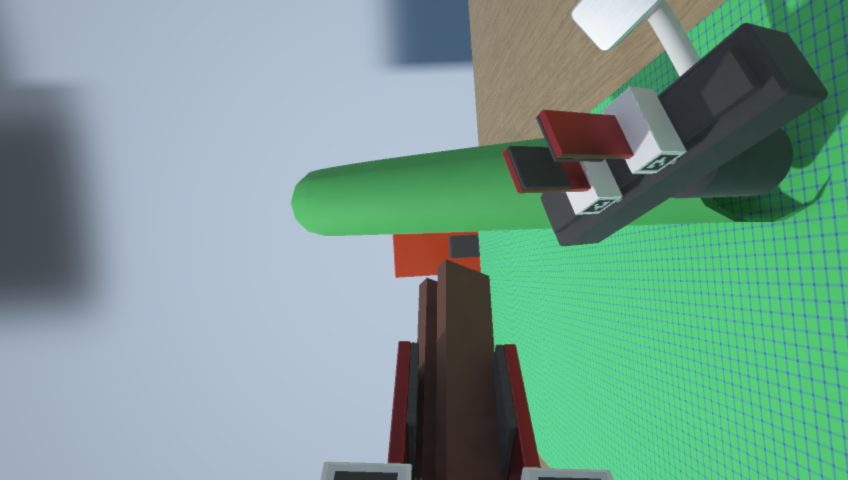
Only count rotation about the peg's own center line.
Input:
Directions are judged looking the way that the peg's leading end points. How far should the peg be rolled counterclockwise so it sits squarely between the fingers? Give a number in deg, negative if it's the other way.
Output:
30
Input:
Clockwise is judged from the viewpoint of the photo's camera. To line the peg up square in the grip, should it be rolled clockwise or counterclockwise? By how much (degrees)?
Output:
counterclockwise, 30°
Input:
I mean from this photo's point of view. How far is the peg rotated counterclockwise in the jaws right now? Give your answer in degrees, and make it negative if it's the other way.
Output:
-30
